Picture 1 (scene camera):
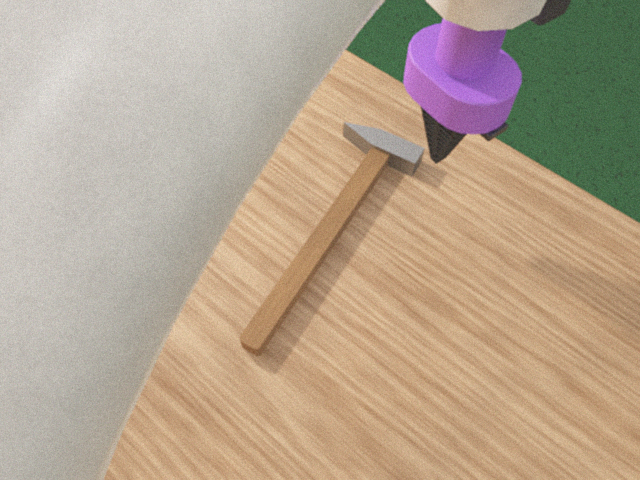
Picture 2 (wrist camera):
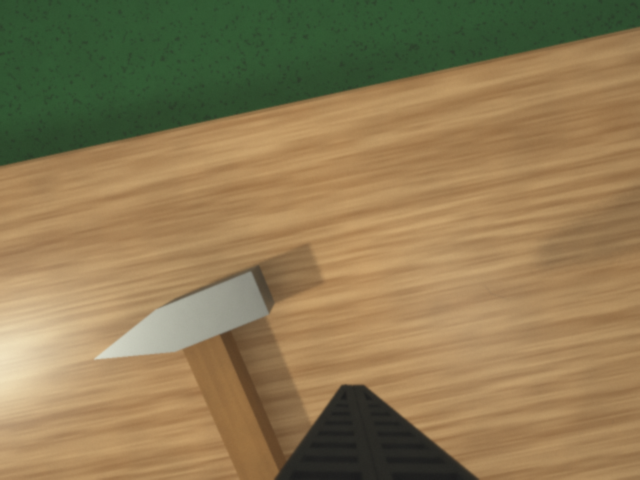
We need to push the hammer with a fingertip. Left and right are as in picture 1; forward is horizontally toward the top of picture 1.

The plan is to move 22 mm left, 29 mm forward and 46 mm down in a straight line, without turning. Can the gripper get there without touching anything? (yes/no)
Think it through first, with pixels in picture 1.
Path of the gripper's tip: (438, 158) to (403, 165)
Height above the table: 73 mm to 27 mm
Nothing is in the way.
Answer: yes
